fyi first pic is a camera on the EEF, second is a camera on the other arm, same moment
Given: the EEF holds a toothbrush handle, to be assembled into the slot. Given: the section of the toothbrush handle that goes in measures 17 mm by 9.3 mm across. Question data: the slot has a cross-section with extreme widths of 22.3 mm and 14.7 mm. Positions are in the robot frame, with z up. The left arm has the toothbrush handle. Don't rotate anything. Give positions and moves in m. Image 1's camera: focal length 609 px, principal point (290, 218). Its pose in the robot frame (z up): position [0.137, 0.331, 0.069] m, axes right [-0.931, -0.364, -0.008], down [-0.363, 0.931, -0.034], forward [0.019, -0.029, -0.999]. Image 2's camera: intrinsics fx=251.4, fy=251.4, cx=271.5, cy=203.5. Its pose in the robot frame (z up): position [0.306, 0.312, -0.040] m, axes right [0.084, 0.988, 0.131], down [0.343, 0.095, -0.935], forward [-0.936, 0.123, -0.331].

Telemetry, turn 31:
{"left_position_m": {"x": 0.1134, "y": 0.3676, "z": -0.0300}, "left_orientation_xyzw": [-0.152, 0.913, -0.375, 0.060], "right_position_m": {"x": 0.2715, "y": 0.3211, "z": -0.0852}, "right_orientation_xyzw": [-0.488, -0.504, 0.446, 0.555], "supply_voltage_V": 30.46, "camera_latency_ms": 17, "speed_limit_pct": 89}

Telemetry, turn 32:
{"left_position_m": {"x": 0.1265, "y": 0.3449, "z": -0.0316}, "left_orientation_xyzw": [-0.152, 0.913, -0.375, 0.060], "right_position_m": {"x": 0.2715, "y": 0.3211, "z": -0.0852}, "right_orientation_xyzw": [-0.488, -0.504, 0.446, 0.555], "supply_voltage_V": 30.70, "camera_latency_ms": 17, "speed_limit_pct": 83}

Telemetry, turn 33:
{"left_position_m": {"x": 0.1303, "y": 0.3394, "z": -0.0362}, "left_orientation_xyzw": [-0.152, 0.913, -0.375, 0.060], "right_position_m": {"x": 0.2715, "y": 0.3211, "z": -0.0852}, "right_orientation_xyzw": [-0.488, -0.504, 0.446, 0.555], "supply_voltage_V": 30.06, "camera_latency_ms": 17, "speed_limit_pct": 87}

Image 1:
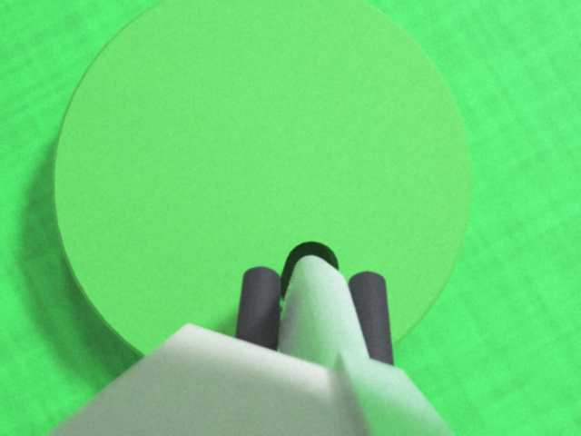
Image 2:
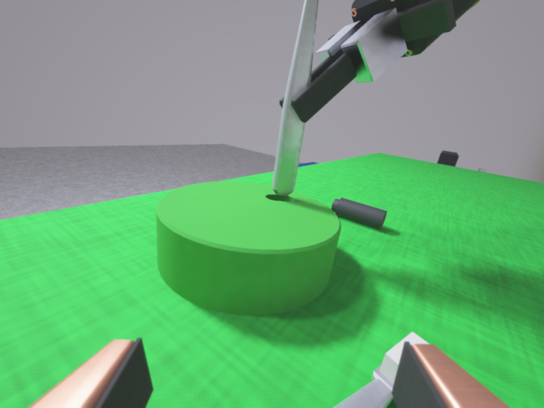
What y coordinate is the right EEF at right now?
0.3211
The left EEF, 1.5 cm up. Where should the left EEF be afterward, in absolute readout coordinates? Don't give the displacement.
{"x": 0.1303, "y": 0.3394, "z": -0.0212}
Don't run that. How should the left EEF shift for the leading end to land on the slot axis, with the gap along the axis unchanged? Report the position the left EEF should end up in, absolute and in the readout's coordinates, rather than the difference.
{"x": 0.1304, "y": 0.3383, "z": -0.0362}
